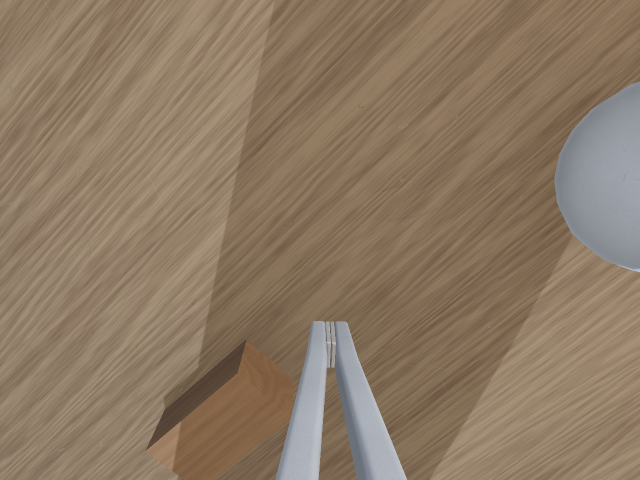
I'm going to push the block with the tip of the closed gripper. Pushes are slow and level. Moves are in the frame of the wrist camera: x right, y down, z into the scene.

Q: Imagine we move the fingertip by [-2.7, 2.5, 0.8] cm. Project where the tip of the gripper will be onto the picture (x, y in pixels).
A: [268, 385]

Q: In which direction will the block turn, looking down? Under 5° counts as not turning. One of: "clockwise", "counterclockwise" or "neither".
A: neither

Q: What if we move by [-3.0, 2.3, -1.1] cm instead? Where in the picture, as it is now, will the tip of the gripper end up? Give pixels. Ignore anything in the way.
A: [255, 395]

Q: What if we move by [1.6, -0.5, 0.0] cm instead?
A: [367, 321]
